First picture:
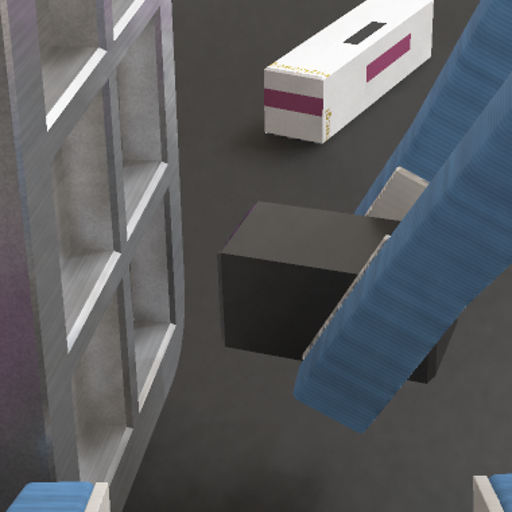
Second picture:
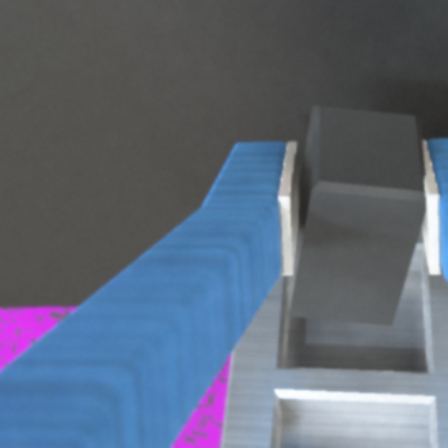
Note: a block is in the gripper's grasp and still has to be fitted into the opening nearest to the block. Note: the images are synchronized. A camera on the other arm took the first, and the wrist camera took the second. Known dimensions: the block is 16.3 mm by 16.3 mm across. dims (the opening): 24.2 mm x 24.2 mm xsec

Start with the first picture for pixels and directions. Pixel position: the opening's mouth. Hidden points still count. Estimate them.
(154, 297)
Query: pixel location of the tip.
(235, 272)
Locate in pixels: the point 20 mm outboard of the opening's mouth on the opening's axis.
(284, 306)
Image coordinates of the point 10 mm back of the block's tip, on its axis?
(299, 282)
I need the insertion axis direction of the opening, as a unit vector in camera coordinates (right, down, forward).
[-0.97, -0.06, 0.24]
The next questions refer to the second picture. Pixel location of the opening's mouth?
(354, 303)
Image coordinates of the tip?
(338, 280)
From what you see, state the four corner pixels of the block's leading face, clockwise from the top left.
(296, 239), (380, 247), (384, 323), (294, 314)
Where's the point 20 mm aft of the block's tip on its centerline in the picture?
(356, 201)
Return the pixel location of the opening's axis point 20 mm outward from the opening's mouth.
(351, 230)
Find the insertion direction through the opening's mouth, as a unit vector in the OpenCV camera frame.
[0.09, 0.80, 0.59]
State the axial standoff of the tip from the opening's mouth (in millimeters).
12.3
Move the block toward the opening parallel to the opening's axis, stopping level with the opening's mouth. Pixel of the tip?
(341, 323)
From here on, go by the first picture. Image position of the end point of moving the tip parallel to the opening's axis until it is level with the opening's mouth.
(156, 266)
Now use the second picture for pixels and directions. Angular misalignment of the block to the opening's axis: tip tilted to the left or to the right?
left
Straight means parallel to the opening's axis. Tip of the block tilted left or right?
Left
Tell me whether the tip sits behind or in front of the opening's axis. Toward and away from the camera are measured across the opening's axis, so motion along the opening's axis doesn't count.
in front
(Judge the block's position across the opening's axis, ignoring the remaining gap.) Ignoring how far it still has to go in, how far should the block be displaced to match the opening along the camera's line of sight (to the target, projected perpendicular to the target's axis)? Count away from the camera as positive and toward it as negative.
+4.0 mm
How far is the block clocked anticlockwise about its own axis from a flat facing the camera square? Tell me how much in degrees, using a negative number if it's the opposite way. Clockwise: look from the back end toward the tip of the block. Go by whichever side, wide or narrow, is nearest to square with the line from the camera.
11.7
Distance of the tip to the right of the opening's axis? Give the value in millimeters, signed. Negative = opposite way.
-2.5
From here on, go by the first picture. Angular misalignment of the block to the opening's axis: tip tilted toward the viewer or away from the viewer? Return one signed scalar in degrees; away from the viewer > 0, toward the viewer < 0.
8.6
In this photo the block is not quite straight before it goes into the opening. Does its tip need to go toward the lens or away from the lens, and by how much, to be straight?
Toward the lens, 8.6°
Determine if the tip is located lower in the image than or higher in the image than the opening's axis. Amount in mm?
4.7 mm higher
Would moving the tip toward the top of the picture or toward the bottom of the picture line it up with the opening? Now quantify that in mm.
4.7 mm down
